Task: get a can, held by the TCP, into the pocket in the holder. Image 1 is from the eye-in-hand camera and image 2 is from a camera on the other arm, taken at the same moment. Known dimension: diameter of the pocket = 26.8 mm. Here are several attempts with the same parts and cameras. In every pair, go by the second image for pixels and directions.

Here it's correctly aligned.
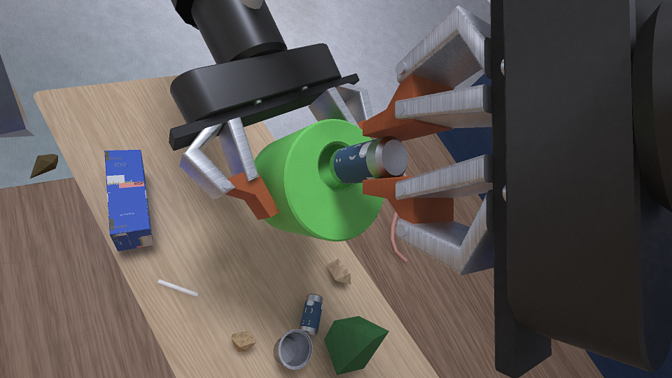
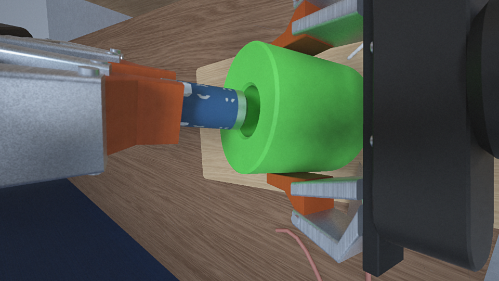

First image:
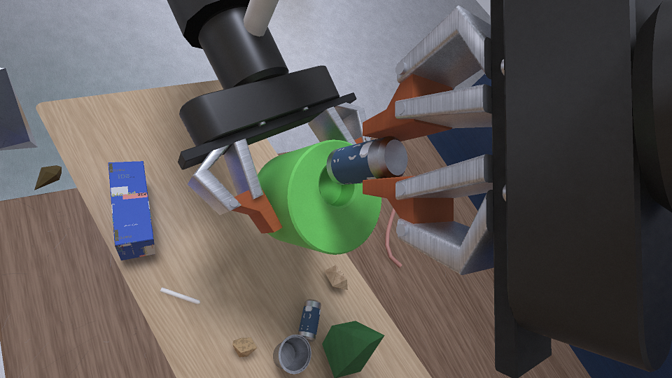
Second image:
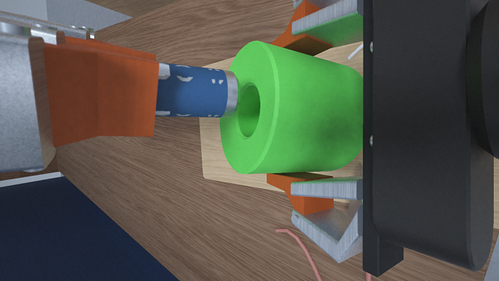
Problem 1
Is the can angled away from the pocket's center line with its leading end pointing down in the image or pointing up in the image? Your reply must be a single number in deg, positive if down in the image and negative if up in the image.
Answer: -4.1
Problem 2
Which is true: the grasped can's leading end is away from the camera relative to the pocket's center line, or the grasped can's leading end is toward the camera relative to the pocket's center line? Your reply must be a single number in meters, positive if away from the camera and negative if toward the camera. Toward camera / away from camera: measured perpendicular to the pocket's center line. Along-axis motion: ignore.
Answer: -0.0108
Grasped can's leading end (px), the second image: (233, 94)

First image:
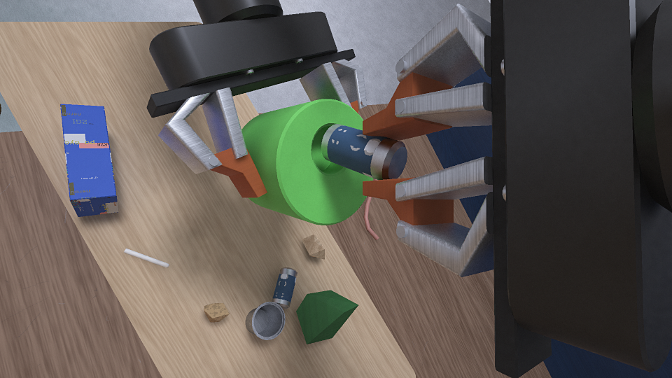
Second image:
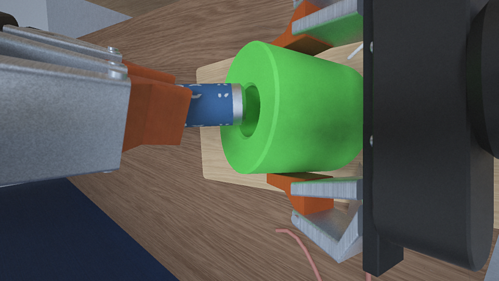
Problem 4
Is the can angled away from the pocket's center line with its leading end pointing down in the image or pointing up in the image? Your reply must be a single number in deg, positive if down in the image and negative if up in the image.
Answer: -8.5
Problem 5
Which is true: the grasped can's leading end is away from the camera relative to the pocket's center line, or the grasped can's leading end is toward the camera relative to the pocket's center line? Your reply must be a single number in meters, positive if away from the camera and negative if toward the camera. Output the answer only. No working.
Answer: -0.0049
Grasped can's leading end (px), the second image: (243, 104)

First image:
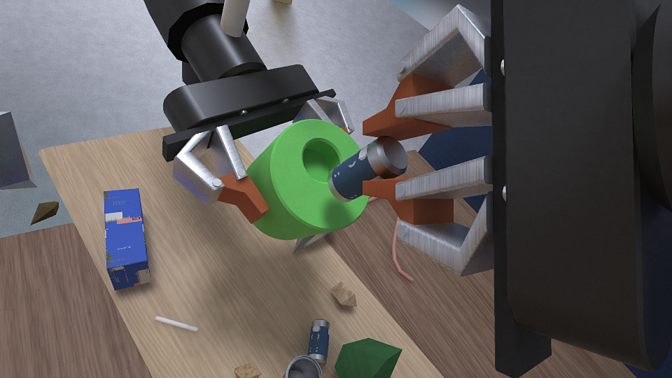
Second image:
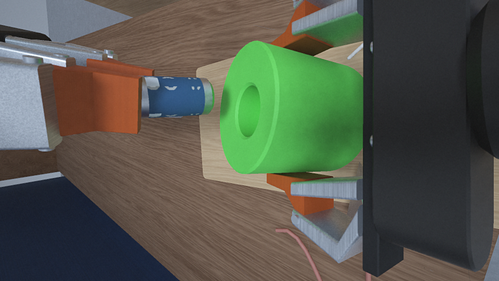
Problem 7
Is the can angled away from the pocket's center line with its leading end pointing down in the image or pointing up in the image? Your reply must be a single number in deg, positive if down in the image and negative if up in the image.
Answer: -7.8
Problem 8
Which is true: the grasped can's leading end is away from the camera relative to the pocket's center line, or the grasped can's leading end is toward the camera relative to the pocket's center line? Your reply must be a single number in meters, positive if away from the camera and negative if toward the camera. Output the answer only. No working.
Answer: +0.0192
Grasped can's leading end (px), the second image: (208, 96)

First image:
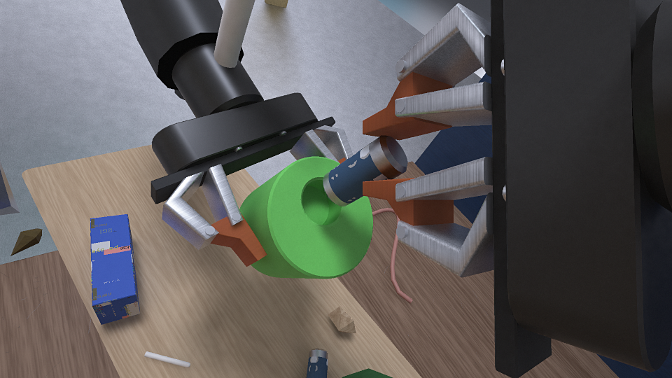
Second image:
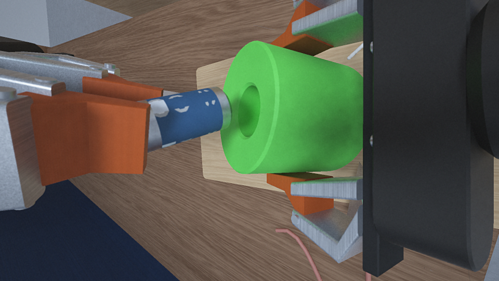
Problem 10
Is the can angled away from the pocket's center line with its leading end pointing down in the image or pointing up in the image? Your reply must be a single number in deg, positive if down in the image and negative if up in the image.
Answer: -18.0
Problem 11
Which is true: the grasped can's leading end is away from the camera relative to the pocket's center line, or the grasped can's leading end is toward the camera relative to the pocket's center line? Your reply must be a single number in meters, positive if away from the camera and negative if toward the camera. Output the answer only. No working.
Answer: -0.0032
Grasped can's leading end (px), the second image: (223, 107)

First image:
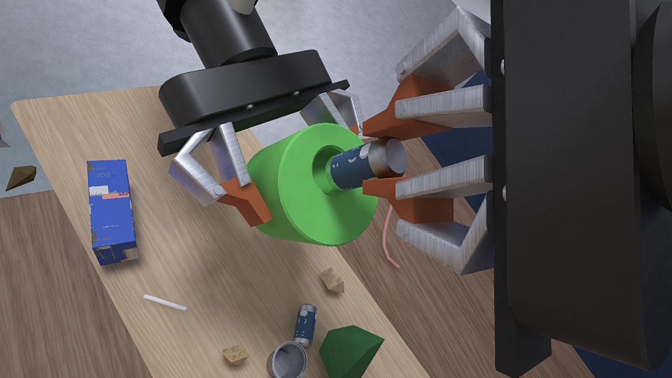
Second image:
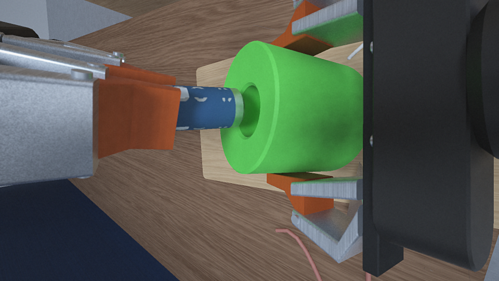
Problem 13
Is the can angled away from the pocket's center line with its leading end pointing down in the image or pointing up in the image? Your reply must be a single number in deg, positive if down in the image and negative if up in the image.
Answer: -6.2
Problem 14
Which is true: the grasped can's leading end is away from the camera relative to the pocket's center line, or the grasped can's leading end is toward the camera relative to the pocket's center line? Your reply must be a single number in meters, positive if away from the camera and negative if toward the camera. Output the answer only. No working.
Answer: +0.0021
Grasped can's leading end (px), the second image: (237, 108)
